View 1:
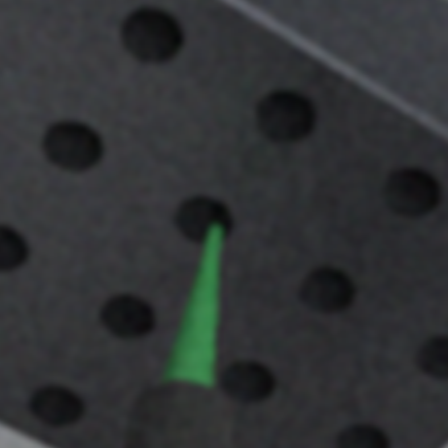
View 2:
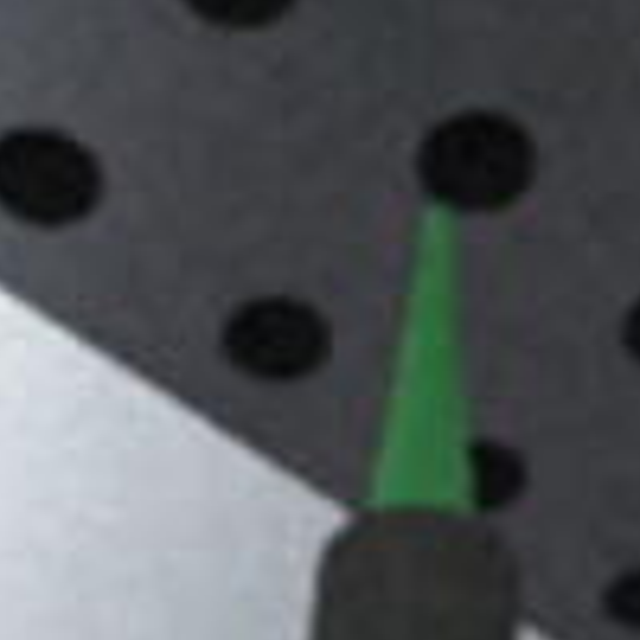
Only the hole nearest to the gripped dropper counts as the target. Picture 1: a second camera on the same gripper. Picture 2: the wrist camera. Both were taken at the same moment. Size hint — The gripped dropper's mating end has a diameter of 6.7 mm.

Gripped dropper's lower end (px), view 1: (215, 230)
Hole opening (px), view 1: (203, 220)
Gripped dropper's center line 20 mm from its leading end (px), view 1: (198, 322)
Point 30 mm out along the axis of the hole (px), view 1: (161, 362)
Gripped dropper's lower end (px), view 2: (439, 212)
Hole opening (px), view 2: (476, 163)
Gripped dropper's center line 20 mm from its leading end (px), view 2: (429, 389)
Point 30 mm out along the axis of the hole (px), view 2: (496, 432)
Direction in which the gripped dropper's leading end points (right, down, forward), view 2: [0.06, -0.68, 0.73]
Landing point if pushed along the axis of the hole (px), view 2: (437, 177)
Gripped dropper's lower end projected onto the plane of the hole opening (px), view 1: (220, 212)

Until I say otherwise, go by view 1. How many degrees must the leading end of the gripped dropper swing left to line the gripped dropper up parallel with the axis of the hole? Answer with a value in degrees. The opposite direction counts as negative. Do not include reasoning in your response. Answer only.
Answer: -3

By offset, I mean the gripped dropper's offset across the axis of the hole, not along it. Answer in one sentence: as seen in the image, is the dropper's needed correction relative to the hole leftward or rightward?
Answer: Its needed correction is leftward.

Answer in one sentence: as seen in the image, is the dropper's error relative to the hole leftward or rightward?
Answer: Its error is rightward.

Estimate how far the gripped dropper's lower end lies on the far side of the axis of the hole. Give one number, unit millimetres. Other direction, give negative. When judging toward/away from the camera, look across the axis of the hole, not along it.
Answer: -2

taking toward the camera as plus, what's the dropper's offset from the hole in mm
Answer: +2 mm
